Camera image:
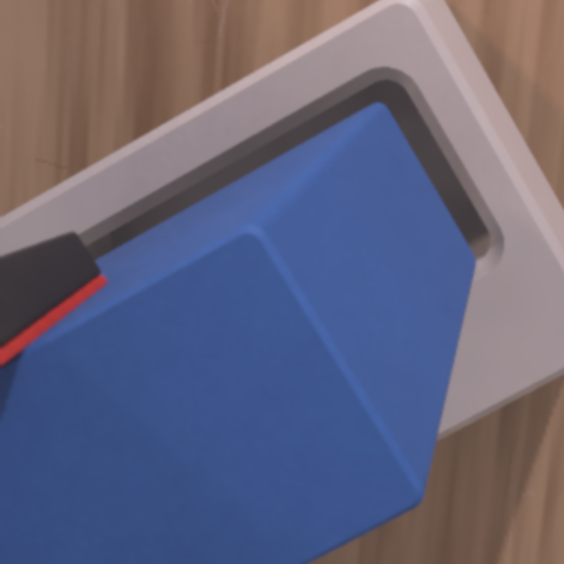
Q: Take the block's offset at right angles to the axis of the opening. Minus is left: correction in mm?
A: -0.7 mm
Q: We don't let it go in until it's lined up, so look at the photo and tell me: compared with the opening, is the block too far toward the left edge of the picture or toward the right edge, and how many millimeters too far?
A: Toward the right edge, 0.7 mm
